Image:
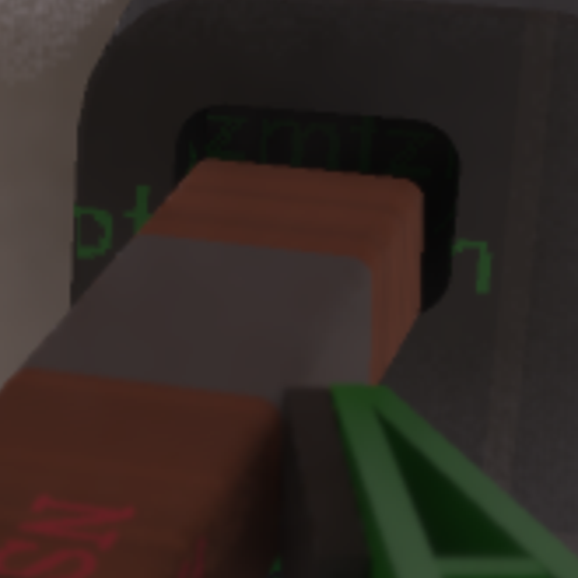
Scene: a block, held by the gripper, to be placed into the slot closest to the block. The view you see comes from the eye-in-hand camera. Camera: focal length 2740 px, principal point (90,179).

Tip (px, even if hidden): (308,237)
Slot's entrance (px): (313,211)
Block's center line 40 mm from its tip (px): (100,528)
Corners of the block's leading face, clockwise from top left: (209,167), (412,187), (408,307), (209,284)
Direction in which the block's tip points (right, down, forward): [0.32, -0.33, 0.89]
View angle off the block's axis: 26°
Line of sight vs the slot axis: 18°
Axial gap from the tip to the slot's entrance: 9.1 mm
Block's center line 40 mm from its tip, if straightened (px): (255,502)
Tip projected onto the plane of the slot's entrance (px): (317,192)
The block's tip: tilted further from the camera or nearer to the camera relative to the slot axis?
Nearer
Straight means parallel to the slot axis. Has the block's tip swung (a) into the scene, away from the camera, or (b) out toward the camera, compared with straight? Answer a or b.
b
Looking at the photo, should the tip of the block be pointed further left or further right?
It should be pointed further left.
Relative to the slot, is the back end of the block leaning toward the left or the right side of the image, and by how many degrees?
Toward the left side, 10 degrees
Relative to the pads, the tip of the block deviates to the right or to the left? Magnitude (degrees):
Right, 19°
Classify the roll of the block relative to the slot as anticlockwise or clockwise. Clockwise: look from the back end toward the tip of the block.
Anticlockwise
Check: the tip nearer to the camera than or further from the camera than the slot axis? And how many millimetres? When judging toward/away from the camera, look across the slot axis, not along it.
Nearer, 1.3 mm
